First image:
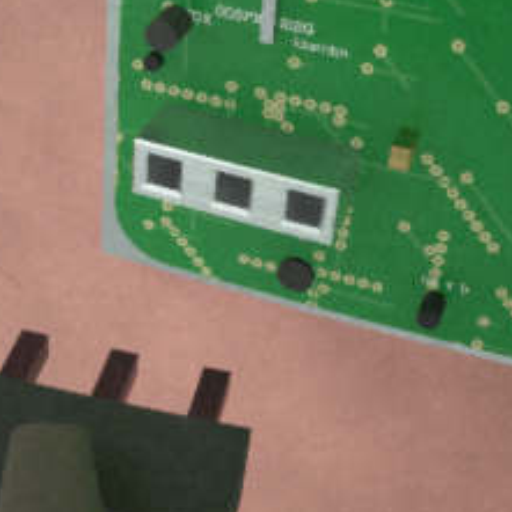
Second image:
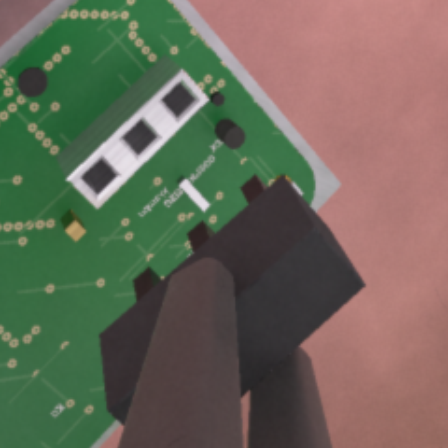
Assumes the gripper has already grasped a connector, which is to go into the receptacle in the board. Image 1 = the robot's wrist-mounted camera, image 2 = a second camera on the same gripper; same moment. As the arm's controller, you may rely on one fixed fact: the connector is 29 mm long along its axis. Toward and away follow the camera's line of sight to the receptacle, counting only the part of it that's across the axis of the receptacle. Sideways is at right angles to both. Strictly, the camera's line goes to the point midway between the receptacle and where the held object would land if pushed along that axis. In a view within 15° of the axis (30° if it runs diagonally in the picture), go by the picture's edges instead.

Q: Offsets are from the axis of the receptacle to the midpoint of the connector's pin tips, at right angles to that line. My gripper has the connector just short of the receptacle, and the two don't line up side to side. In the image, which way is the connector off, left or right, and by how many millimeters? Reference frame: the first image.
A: Right, 1.5 mm
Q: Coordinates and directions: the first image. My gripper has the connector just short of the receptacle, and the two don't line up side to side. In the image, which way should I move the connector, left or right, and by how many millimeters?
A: Left, 1.5 mm
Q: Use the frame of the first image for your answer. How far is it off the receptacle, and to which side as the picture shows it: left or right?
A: 1.5 mm to the right
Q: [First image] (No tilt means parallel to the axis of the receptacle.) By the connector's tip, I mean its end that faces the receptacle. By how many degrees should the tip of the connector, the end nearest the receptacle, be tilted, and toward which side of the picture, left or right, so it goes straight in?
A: 9° to the right
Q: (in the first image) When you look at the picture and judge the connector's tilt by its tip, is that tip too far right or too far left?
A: The tip is too far left.
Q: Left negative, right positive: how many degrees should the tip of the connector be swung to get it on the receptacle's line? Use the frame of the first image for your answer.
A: 9°
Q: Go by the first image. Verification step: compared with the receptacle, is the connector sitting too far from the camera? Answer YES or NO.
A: NO
